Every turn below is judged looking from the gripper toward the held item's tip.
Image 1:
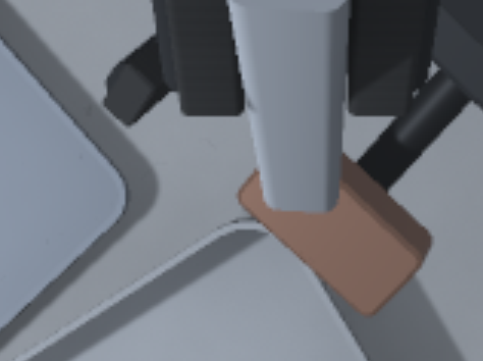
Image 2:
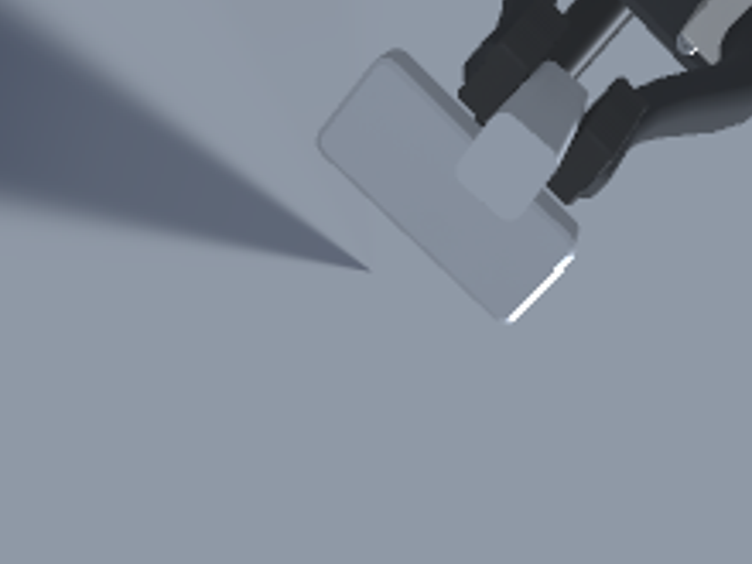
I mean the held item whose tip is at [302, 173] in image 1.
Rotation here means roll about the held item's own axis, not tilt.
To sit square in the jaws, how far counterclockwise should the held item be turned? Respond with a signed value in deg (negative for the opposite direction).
4

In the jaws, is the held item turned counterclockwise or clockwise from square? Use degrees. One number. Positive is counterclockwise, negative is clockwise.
-4

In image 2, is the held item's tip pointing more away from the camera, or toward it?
toward
